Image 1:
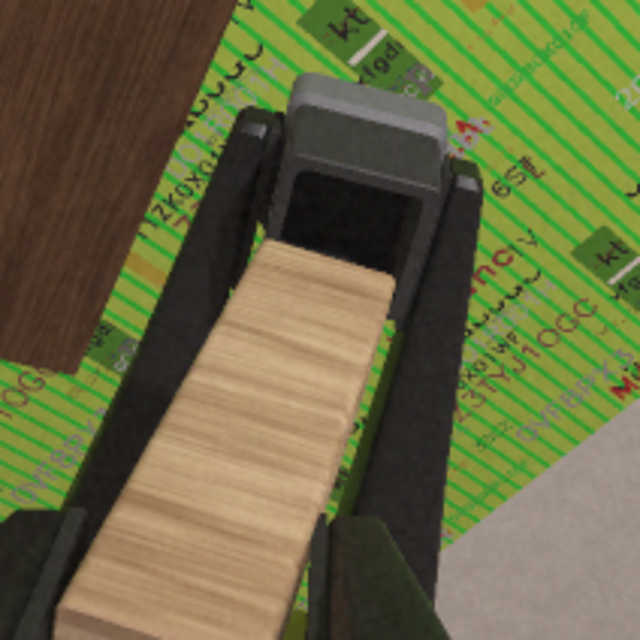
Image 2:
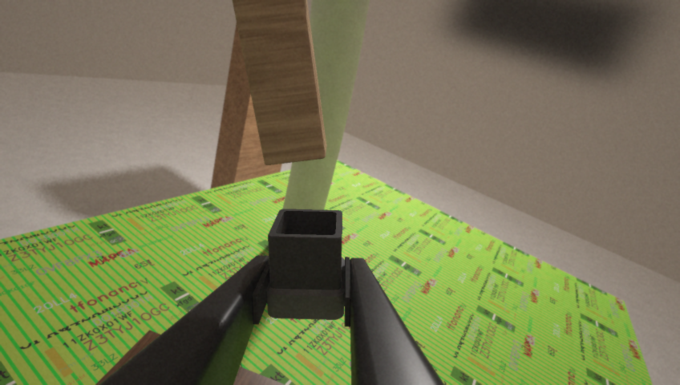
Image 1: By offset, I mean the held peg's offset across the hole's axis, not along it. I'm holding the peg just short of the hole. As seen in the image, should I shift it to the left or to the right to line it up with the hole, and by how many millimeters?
To the right, 3.5 mm
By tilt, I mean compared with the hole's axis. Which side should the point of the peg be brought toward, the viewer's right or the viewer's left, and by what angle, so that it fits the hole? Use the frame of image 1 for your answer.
The viewer's left, 8°
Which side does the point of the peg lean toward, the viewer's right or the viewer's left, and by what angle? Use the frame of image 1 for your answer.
The viewer's right, 8°
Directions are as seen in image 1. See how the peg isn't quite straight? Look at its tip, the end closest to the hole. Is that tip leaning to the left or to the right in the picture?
Right
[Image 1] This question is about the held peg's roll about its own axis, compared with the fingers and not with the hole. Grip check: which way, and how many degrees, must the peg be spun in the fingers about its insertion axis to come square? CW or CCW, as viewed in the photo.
CCW 11°
